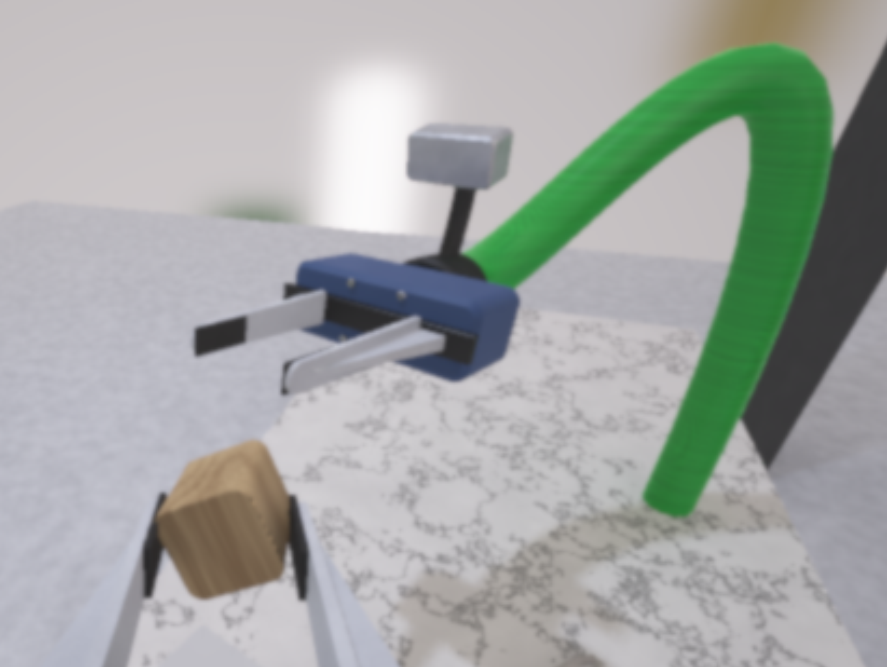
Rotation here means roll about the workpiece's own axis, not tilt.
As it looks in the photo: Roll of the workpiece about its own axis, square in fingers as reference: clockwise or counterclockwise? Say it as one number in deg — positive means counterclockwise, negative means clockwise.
+25
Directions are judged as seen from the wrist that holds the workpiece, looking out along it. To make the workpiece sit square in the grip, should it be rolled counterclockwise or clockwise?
Clockwise
